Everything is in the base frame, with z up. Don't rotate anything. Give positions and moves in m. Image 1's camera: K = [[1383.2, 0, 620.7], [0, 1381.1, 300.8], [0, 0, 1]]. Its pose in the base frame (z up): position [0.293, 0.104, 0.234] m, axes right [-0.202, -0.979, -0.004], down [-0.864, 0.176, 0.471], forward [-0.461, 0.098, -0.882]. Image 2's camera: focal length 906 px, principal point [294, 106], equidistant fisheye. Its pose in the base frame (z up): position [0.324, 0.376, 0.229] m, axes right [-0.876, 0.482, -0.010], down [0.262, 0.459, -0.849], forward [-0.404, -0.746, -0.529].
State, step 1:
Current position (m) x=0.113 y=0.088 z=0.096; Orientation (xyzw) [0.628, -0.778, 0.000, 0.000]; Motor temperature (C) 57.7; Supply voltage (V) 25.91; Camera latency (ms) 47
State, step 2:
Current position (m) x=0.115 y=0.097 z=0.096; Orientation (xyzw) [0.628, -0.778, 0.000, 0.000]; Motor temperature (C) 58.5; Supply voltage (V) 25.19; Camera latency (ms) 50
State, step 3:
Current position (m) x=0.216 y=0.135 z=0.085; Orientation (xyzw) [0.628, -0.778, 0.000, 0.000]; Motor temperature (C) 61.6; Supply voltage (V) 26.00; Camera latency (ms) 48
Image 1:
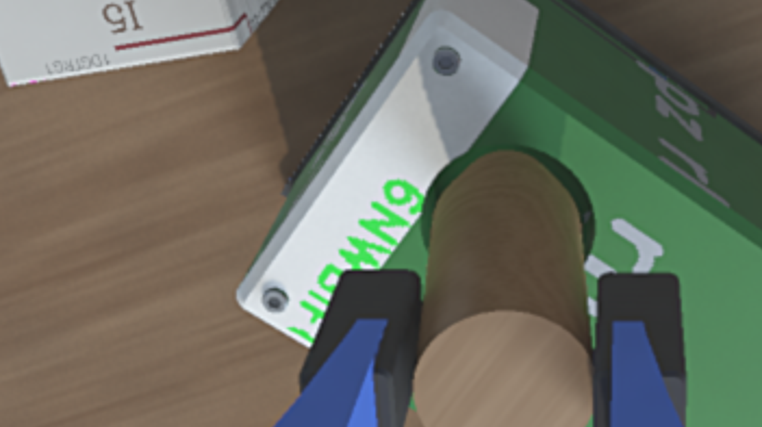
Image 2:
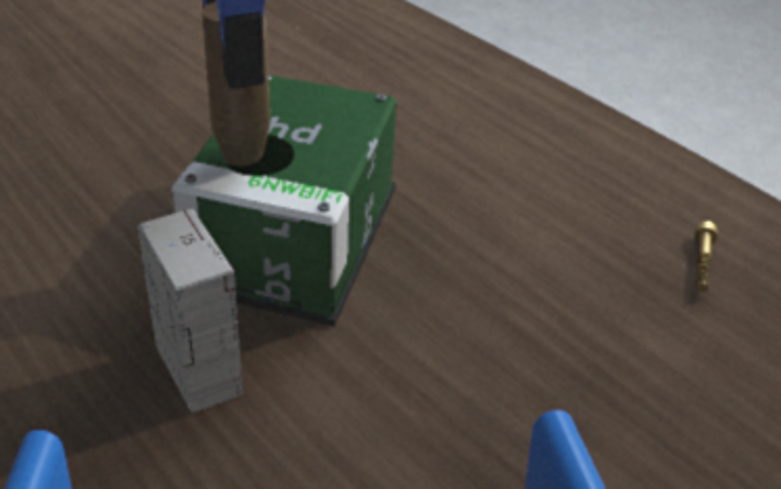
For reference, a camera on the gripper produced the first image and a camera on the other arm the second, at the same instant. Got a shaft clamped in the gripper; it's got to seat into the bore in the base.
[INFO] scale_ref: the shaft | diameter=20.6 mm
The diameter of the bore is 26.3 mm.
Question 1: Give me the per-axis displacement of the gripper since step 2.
x=0.101 y=0.038 z=-0.011

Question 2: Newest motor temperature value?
61.6 C

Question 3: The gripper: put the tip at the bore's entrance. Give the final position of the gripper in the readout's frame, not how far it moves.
x=0.211 y=0.136 z=0.084

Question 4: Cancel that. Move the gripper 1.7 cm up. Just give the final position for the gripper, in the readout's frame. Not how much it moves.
x=0.216 y=0.135 z=0.102
